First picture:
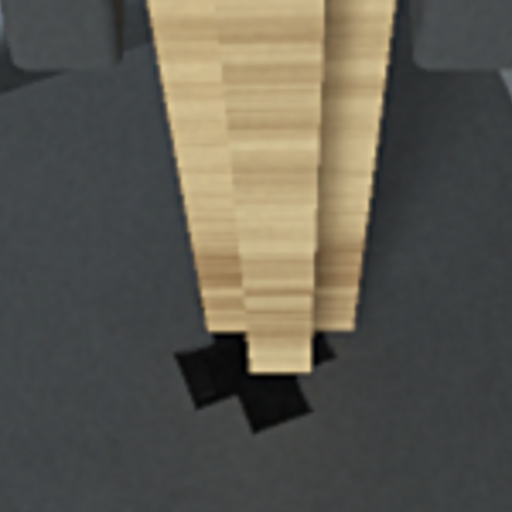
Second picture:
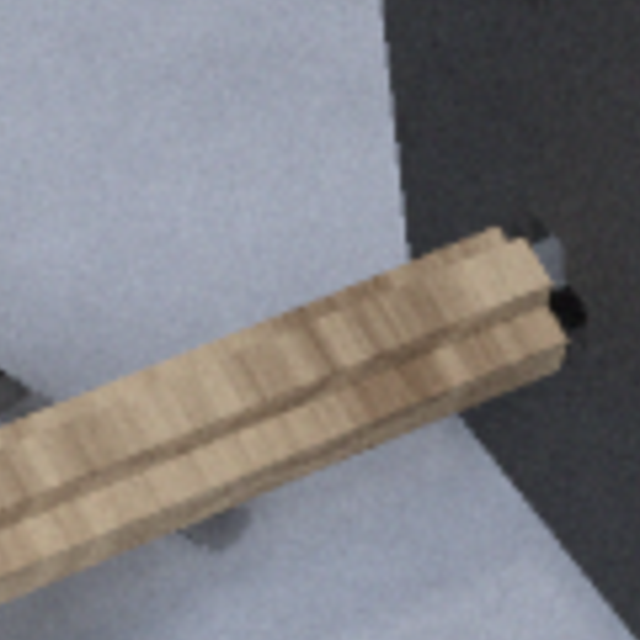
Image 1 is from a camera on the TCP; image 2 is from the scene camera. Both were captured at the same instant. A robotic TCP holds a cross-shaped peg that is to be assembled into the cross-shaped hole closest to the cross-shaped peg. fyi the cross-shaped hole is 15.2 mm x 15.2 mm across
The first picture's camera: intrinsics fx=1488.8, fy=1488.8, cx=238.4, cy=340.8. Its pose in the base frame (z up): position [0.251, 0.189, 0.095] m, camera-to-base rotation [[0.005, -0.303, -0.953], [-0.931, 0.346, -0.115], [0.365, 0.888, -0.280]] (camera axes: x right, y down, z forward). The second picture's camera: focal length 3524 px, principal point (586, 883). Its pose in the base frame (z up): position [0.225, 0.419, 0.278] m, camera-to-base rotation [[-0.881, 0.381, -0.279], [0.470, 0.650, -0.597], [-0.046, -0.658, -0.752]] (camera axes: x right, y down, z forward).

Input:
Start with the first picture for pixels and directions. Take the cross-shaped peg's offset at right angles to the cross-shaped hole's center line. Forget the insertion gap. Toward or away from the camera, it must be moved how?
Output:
Toward the camera

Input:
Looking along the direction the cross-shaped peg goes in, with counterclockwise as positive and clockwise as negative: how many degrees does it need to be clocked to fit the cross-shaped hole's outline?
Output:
21.4°

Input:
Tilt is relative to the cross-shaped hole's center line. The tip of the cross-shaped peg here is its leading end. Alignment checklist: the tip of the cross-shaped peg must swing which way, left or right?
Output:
left

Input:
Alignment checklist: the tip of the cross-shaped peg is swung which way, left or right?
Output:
right

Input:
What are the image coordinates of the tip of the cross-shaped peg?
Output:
(280, 302)

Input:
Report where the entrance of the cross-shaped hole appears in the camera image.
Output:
(255, 355)

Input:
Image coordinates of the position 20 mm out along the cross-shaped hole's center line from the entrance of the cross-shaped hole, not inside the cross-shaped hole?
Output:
(258, 287)

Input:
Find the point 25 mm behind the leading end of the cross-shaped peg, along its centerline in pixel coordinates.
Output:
(277, 209)

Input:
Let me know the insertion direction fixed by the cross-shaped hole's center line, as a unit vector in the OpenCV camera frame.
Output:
[-0.01, 0.30, 0.95]

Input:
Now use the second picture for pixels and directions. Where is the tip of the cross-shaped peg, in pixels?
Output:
(528, 298)

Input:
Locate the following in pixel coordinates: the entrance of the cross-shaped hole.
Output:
(550, 288)

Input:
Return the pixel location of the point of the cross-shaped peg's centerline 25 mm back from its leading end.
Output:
(308, 388)

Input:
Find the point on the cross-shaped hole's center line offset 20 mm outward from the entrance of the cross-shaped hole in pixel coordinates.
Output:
(368, 356)

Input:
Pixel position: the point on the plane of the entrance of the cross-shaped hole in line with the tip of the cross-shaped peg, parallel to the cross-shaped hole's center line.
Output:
(532, 296)

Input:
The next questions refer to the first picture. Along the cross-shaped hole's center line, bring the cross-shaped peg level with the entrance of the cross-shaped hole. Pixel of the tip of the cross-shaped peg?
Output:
(279, 304)

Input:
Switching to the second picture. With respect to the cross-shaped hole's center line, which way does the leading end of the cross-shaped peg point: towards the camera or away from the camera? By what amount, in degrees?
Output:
1.7° away
